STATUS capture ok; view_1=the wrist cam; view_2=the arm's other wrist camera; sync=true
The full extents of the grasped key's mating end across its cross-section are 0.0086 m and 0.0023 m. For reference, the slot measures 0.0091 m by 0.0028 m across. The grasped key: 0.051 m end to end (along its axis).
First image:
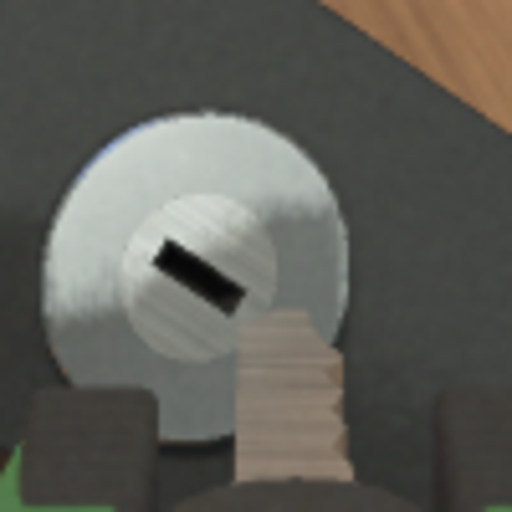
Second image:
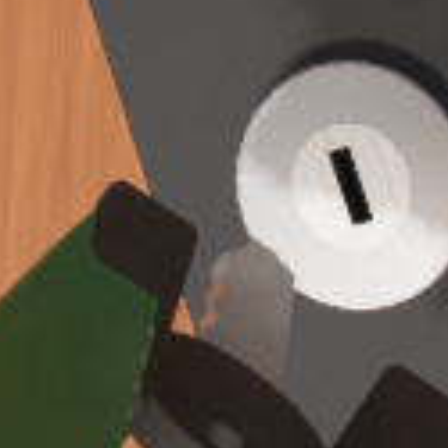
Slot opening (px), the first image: [199, 277]
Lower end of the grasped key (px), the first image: [291, 324]
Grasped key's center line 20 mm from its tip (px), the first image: [294, 428]
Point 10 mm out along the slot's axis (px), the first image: [225, 304]
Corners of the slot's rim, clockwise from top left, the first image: [167, 236], [247, 290], [231, 317], [150, 263]
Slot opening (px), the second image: [350, 186]
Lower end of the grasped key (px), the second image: [256, 252]
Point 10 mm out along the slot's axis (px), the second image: [325, 207]
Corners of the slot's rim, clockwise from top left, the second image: [327, 151], [348, 145], [374, 220], [353, 227]
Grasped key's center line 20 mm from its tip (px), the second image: [242, 325]
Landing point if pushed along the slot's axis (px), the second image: [330, 191]
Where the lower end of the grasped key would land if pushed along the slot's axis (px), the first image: [216, 251]
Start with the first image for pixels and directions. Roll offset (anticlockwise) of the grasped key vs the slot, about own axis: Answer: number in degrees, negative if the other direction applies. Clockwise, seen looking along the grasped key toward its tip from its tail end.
35.5
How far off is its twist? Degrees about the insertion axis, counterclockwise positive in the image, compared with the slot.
+35.5
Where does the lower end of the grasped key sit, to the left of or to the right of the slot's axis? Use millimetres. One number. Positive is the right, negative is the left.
1.6
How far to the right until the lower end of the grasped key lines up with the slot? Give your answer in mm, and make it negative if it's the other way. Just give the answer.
-1.6
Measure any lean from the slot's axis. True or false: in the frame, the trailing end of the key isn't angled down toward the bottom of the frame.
False
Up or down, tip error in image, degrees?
Up 6.7°
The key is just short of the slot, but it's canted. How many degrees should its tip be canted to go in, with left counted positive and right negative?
+14.7°
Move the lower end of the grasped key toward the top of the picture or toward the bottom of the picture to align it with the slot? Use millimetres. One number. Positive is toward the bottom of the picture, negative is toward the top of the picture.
2.1
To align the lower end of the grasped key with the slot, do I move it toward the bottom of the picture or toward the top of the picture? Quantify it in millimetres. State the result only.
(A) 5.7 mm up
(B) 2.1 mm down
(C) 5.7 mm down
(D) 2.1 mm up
B
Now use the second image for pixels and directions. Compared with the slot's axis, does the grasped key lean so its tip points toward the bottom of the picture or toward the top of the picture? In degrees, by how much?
Up, 2.9°
